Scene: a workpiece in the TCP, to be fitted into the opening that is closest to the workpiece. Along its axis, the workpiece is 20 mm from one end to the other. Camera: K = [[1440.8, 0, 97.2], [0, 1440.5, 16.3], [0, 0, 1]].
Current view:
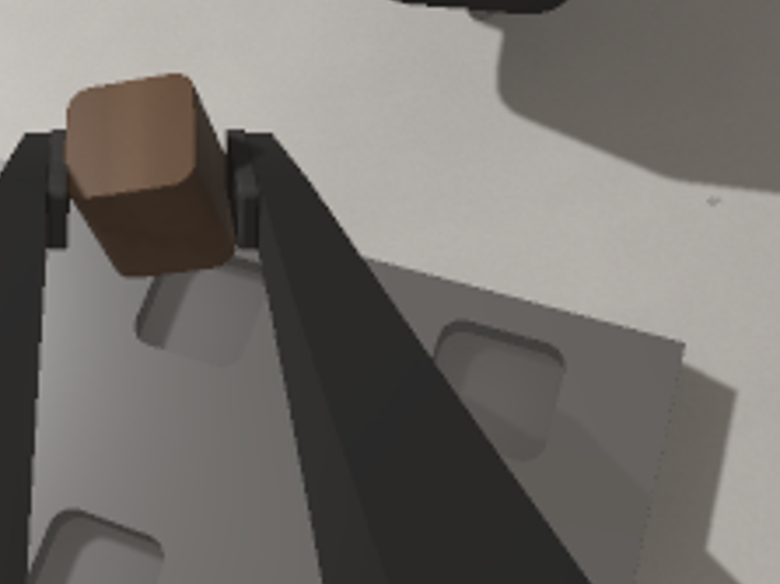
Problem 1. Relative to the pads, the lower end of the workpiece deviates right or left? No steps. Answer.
right
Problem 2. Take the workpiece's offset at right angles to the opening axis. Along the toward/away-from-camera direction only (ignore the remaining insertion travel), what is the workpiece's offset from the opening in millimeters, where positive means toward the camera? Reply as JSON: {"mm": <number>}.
{"mm": 1.1}
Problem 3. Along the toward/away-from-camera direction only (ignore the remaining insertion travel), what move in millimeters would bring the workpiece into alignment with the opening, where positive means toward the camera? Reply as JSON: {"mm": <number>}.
{"mm": -1.1}
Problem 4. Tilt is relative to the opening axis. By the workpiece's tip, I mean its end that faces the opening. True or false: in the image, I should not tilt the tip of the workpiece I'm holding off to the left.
False
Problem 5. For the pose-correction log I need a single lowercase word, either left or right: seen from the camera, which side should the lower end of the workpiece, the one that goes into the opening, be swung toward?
left
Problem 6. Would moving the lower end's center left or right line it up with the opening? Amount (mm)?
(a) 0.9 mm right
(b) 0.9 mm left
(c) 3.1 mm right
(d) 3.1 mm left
b
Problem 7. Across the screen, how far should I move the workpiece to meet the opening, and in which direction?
0.9 mm to the left
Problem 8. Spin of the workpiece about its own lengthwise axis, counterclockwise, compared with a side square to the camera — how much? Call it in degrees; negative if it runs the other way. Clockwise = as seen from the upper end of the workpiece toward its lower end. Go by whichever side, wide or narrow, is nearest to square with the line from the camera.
-23
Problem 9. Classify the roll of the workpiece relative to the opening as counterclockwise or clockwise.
counterclockwise
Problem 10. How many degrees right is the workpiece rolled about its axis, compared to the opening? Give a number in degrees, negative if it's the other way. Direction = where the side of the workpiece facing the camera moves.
23
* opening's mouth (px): (202, 302)
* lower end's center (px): (173, 218)
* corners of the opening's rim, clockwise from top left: (170, 237), (276, 267), (236, 372), (127, 338)
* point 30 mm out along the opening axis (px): (160, 203)
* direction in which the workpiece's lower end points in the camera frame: [0.30, 0.60, 0.74]
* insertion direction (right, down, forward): [0.24, 0.58, 0.78]
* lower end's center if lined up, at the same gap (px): (165, 214)
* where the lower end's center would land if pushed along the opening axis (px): (210, 306)
